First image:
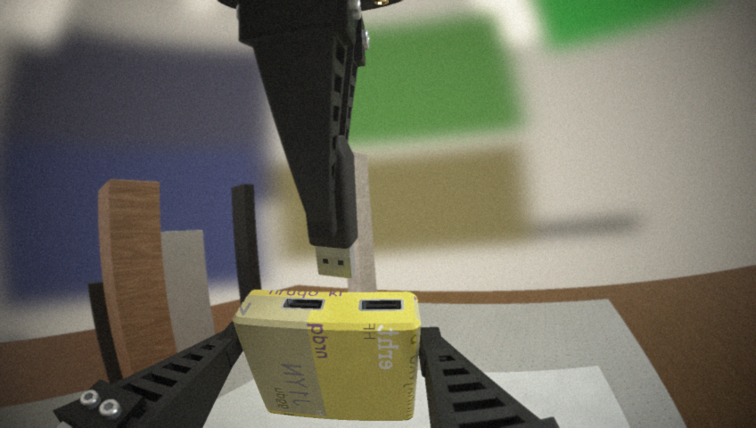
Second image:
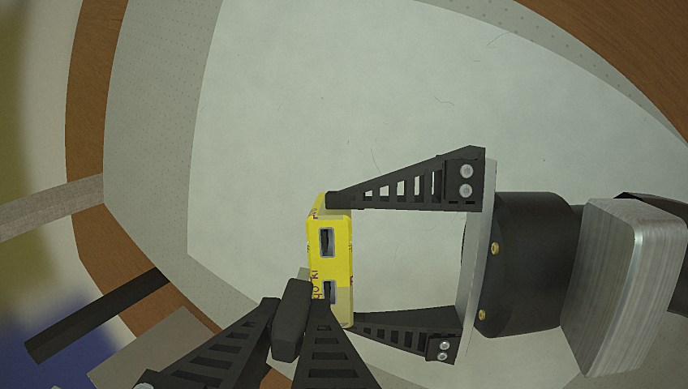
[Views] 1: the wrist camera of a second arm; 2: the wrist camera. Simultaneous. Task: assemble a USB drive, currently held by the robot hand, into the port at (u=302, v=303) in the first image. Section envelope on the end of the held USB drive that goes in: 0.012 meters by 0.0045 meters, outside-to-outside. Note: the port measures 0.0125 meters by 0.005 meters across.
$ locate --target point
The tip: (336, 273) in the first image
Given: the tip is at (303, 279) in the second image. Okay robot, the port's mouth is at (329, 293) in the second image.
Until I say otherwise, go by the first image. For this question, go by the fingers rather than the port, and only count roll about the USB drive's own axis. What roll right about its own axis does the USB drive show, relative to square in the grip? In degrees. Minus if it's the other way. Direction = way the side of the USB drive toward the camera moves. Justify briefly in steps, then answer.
Across its tip, its midline runs from (320, 271) to (353, 275)
Square in the fingers, that would run from (319, 273) to (354, 273)
So it's rolled about 13° left
Answer: -13
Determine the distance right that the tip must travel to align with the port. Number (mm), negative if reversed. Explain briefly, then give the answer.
Tip at (336, 273), port at (302, 303)
Gap along the axis ≈ 5.4 mm
Pushed straight in, it lands at (338, 287)
Its miss has a component of 37.3 px right
Scale that way ≈ 2.99 px/mm
Offset = 37.3 / 2.99 = 12.5 mm
Answer: -12.5
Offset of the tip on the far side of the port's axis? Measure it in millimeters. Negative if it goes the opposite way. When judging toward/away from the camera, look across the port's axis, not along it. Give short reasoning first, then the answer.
The first image: tip at (336, 273), port at (302, 303)
The second image: tip at (303, 279), port at (329, 293)
Let g be the gap along the axis, d the offset away from the first image's camera, and s the offset to the right in the first image
s ≈ 12.5 mm
In the first image it looks 8.2 mm out along the axis: 0.83 g + 0.56 d - 0.04 s = 8.2
In the second image it looks -11.7 mm across the axis (right is positive): -0.93 d - 0.38 s = -11.7
Solving: g = 5.4 mm, d = 7.5 mm
Answer: 7.5
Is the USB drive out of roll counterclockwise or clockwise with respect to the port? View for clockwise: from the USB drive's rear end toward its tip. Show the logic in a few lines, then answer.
Across its tip, its midline runs from (320, 271) to (353, 275)
Matched to the port, that would run from (319, 273) to (354, 273)
So it's rolled about 13° clockwise
Answer: Clockwise
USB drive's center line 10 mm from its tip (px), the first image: (334, 247)
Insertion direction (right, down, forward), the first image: [0.03, 0.95, 0.32]
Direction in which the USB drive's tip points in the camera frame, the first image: [0.03, 0.95, 0.32]
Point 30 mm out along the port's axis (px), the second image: (325, 334)
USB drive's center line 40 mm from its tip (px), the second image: (286, 340)
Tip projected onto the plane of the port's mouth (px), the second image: (305, 273)
